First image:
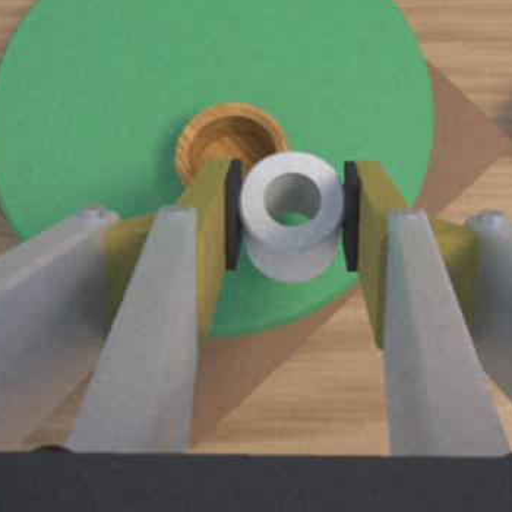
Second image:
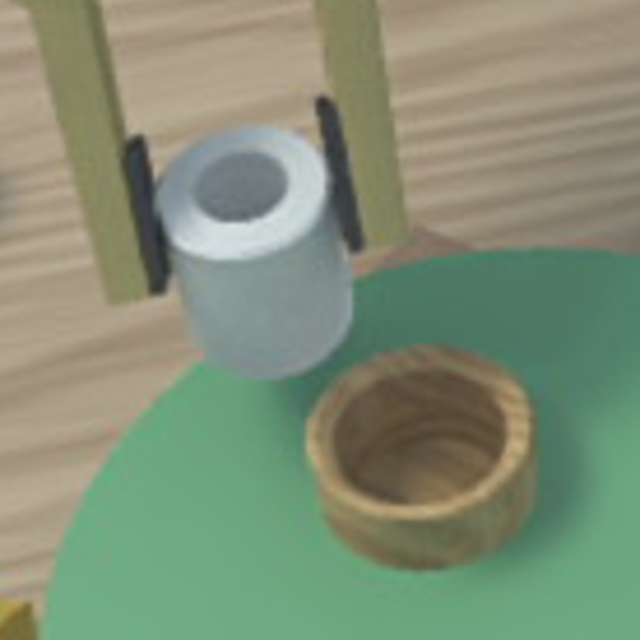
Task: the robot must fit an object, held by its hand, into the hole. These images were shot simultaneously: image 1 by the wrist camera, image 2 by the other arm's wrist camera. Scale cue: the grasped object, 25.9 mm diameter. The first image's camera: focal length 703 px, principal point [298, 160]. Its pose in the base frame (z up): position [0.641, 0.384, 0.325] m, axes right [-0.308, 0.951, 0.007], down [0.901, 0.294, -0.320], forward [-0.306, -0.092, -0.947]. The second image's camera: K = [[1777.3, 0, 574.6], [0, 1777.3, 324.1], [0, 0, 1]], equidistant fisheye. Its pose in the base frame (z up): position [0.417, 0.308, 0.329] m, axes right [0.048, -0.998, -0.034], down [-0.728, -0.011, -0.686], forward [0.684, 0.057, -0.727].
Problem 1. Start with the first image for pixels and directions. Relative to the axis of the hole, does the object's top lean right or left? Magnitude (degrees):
Right, 1°
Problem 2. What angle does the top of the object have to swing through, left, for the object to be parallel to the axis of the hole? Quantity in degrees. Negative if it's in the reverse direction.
1
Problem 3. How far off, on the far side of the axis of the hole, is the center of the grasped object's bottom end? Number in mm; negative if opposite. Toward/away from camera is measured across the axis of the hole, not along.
-28.0
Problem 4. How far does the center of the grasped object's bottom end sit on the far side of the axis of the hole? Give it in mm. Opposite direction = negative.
-28.0
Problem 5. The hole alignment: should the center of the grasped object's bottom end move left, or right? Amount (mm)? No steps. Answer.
Left, 13.2 mm
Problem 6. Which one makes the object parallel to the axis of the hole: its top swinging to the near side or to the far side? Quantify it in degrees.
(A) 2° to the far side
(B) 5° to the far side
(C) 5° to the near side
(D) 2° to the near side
C
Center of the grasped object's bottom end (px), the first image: [291, 236]
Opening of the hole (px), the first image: [231, 154]
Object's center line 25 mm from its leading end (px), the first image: [292, 204]
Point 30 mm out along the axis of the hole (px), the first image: [222, 115]
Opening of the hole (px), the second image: [418, 427]
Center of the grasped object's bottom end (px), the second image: [270, 311]
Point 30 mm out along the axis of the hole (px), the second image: [396, 283]
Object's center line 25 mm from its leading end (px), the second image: [245, 203]
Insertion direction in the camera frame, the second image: [0.03, 0.69, 0.73]
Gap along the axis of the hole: 4.4 mm
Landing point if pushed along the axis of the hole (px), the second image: [274, 331]
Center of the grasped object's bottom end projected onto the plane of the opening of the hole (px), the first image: [291, 239]
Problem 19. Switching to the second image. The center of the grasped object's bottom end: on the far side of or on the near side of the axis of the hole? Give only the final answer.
Far side
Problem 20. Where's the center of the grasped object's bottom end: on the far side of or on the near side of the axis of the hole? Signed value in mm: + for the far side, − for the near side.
24.8
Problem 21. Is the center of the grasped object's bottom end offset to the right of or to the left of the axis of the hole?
Left
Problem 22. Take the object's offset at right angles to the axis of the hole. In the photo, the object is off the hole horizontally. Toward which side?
The left side
